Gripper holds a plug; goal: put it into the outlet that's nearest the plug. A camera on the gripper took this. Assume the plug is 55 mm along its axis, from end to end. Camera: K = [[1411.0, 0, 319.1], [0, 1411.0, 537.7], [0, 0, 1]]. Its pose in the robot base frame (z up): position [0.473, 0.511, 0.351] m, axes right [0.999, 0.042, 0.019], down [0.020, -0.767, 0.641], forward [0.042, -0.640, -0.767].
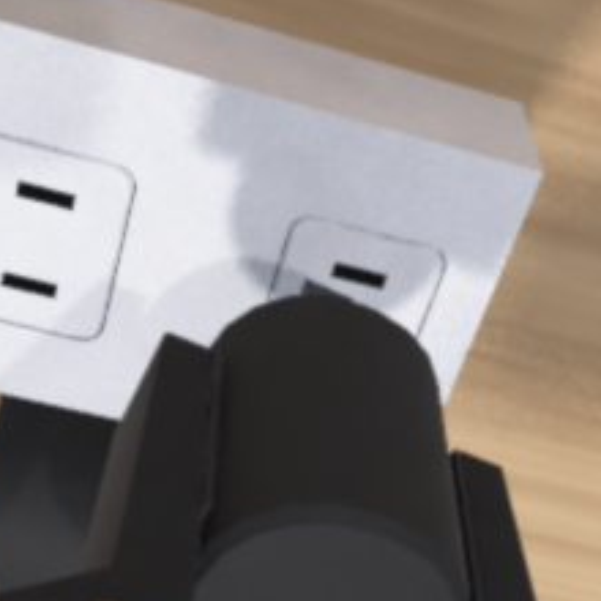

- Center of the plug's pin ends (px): [303, 332]
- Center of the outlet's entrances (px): [344, 318]
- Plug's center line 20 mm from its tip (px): [305, 428]
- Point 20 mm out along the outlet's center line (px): [349, 406]
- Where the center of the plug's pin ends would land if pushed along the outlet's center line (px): [303, 298]
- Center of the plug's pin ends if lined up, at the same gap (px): [346, 352]
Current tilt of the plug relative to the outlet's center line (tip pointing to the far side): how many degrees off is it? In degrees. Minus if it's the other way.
0
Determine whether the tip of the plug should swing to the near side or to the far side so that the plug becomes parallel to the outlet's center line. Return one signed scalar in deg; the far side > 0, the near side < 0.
0
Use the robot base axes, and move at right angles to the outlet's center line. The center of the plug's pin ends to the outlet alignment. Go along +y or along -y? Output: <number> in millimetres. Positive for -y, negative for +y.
2.7
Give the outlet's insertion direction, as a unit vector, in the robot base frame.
[0.00, 0.00, -1.00]
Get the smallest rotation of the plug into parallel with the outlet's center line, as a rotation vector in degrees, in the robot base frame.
[0, 0, 0]
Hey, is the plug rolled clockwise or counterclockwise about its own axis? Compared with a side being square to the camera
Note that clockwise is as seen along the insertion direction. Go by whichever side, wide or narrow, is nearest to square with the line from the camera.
Clockwise
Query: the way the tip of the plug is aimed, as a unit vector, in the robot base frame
[0.00, 0.01, -1.00]
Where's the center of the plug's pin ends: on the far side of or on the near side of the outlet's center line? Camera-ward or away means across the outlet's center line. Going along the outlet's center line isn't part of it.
Near side
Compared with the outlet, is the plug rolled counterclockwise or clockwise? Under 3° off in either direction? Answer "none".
Clockwise
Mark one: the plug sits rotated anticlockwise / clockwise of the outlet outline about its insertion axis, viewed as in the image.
clockwise
